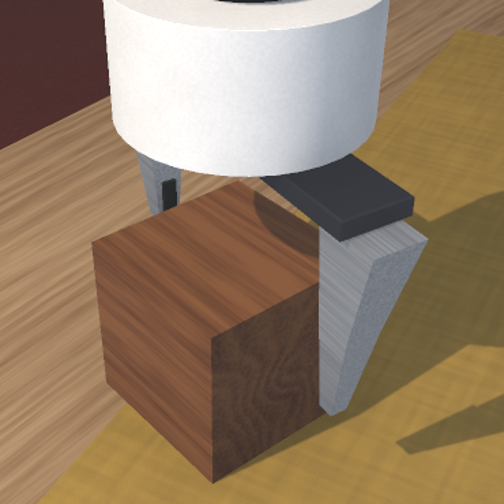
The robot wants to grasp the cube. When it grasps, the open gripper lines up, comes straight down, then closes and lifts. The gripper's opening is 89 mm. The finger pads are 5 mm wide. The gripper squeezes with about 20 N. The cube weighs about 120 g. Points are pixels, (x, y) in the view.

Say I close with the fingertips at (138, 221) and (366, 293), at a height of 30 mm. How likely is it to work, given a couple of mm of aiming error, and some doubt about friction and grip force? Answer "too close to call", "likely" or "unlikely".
unlikely
